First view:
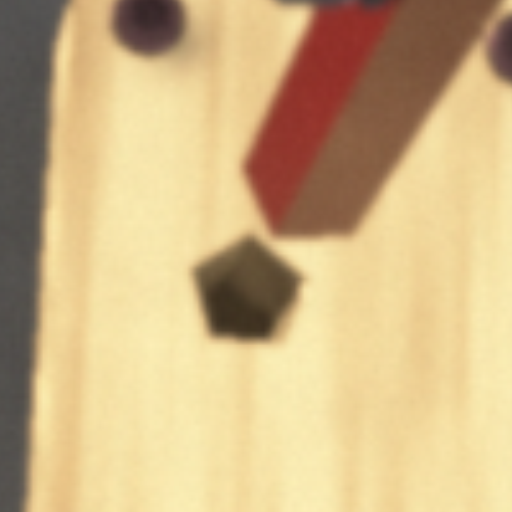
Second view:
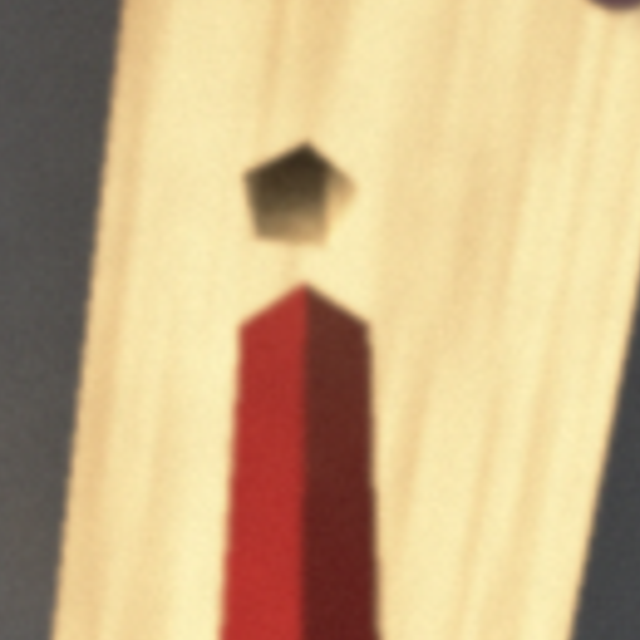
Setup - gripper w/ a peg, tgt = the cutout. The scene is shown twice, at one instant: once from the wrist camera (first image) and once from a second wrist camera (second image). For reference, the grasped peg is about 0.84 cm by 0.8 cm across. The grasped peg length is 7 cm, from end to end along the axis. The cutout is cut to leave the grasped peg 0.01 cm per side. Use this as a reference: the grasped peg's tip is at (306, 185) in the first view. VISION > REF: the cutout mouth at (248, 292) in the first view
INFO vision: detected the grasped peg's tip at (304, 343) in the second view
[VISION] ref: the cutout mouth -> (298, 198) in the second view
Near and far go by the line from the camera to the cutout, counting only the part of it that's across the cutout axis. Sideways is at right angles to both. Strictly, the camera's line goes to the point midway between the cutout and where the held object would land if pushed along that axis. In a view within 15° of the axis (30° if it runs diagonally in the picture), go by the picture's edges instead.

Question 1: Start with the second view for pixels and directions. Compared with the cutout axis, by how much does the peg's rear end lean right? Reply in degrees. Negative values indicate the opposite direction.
-1
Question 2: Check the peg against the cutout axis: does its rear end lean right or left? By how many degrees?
left, 1°
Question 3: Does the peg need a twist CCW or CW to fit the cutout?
It needs a 7° twist CW.
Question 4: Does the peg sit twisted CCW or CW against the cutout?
It sits twisted 7° CCW.
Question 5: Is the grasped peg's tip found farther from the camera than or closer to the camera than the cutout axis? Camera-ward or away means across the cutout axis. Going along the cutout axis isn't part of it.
closer
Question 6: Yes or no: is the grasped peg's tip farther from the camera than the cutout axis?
no
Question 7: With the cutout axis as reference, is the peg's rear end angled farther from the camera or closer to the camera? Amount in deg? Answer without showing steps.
0°
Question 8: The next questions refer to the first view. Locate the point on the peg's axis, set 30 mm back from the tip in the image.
(390, 33)
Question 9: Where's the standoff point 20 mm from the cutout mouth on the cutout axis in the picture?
(293, 219)
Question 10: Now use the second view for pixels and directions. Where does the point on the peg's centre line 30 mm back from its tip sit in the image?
(300, 599)
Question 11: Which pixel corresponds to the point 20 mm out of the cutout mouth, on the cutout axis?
(301, 325)
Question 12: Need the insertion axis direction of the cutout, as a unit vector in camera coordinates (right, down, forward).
[-0.01, -0.39, 0.92]
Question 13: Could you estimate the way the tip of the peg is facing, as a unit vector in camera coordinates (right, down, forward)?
[0.01, -0.39, 0.92]
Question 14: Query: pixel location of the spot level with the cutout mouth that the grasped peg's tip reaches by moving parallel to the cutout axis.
(301, 185)
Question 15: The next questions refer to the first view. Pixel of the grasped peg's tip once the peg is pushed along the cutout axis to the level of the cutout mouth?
(250, 278)
